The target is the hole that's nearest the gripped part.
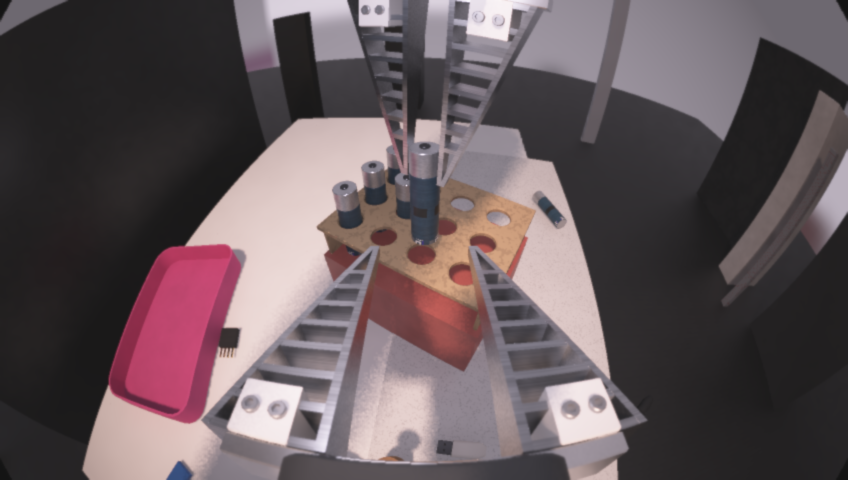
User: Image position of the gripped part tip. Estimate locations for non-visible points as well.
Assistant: (424, 236)

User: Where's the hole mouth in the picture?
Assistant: (421, 252)

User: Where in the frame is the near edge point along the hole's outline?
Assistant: (421, 263)

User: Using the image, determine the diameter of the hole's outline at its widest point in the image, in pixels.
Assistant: 29

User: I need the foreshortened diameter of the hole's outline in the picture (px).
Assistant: 21

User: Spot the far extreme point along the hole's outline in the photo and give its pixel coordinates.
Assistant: (421, 242)

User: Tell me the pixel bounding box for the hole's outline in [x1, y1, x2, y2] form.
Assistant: [407, 242, 435, 263]

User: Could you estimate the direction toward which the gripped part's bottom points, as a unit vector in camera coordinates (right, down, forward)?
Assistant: [0.00, 0.75, 0.67]

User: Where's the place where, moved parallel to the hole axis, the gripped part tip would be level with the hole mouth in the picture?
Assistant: (424, 247)

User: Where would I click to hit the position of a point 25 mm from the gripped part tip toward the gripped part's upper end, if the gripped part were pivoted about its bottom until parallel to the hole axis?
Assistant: (425, 208)

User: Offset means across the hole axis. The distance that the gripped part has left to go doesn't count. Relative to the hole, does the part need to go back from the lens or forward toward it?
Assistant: Forward toward the lens, 4.7 mm.

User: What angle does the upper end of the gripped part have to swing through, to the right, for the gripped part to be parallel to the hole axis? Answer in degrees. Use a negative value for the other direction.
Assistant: 0.7

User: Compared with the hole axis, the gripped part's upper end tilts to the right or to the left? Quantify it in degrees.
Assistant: 0.7 deg left

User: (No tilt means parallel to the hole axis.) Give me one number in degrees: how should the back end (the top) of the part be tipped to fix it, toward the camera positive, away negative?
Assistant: +4.5°
